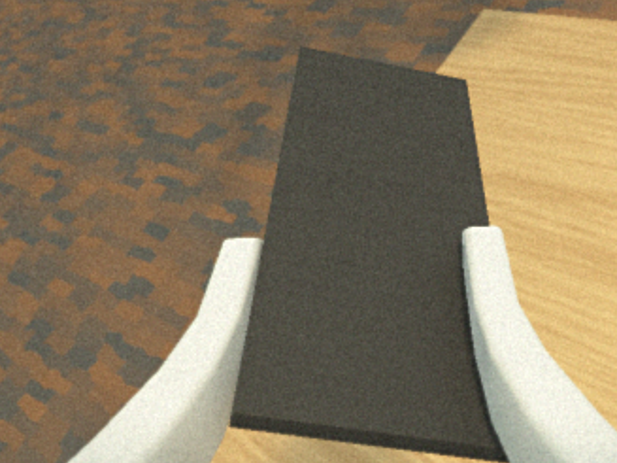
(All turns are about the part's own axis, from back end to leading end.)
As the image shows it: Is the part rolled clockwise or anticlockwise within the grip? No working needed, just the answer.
Clockwise
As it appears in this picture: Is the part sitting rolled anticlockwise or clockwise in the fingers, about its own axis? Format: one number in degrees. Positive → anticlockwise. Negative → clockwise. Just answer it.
-17
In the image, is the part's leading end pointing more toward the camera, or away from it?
Away
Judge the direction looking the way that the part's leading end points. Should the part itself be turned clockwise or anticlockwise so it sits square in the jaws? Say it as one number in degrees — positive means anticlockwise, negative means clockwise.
17
